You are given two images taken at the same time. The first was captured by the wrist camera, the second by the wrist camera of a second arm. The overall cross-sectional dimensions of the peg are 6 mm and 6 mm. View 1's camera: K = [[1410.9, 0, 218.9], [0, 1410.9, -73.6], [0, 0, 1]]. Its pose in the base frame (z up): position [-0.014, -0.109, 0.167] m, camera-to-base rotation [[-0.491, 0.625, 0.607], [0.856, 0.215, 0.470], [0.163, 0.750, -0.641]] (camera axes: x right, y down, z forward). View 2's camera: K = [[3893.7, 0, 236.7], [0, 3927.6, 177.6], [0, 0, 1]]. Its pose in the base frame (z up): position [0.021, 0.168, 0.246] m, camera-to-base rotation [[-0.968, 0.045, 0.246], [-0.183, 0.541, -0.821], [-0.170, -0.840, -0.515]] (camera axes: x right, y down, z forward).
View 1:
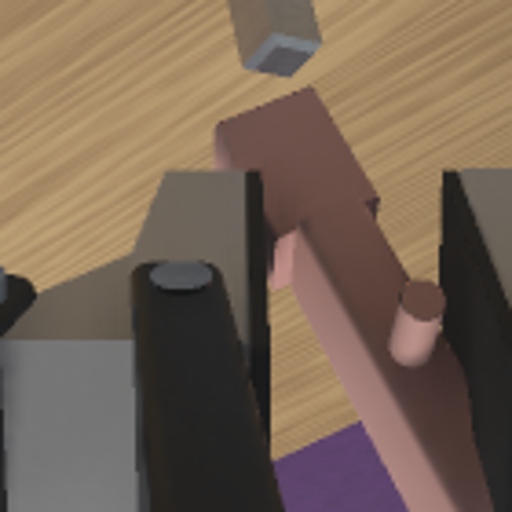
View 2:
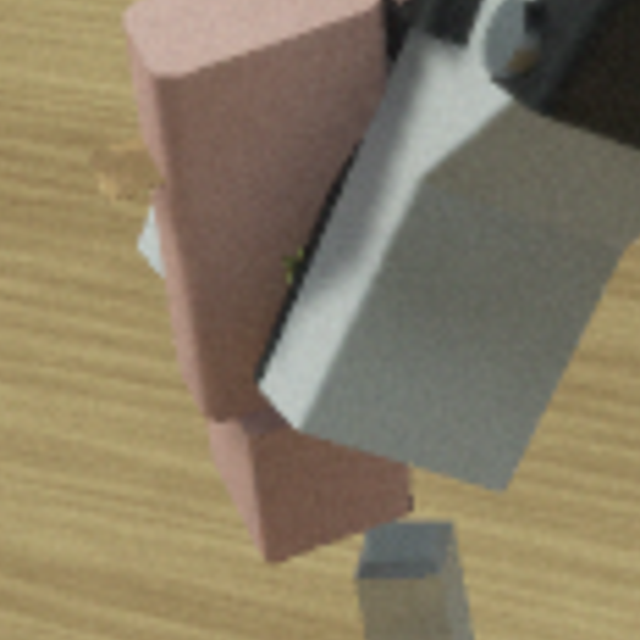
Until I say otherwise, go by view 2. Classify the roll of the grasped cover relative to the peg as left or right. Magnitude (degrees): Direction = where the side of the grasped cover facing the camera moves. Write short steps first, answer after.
Across its leading end, its midline runs from (238, 511) to (386, 457)
Matched to the peg, that would run from (233, 479) to (391, 489)
So it's rolled about 30° right
Answer: Right, 30°
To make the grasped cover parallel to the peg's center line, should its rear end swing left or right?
Left
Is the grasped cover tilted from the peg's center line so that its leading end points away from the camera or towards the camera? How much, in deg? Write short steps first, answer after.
Leading end at (312, 484)
30 mm back along its center line: (273, 174)
If it were straight, that would be at (235, 99)
The difference has a component of 65.6 px towards the camera
At about 8.25 px/mm, that's 65.6 / 8.25 = 8.0 mm
Its rear end leans asin(8.0 / 30) = 15° that way, so its leading end points away from the camera
Answer: Away, 15°
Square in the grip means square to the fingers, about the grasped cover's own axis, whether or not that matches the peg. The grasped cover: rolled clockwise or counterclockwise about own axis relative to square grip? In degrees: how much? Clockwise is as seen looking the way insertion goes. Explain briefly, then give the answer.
Across its leading end, its midline runs from (238, 511) to (386, 457)
Square in the fingers, that would run from (238, 512) to (385, 456)
So it's rolled about 1° clockwise
Answer: Clockwise, 1°
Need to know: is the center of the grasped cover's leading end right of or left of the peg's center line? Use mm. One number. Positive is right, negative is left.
-5.2
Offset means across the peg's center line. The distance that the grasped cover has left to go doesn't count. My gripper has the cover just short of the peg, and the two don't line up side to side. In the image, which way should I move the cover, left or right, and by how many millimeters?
Right, 5.2 mm
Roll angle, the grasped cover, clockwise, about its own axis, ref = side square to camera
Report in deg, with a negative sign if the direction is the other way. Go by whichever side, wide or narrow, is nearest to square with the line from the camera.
-16
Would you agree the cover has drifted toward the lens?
No
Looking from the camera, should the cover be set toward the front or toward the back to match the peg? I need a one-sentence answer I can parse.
It should be set toward the front.
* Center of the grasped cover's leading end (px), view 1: (262, 131)
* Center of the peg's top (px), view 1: (283, 62)
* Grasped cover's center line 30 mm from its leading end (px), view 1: (414, 403)
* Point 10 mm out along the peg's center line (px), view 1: (304, 148)
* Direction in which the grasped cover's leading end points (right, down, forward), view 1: [-0.42, -0.70, 0.58]
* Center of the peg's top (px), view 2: (402, 540)
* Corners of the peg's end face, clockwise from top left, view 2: (375, 521), (438, 519), (429, 560), (365, 561)
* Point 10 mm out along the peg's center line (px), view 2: (379, 418)
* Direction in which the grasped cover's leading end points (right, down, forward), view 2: [0.09, 0.68, 0.72]
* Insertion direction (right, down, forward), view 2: [0.17, 0.84, 0.52]
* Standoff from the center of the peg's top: 4.7 mm
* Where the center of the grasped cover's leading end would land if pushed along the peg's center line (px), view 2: (323, 540)
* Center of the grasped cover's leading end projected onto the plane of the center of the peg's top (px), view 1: (253, 92)
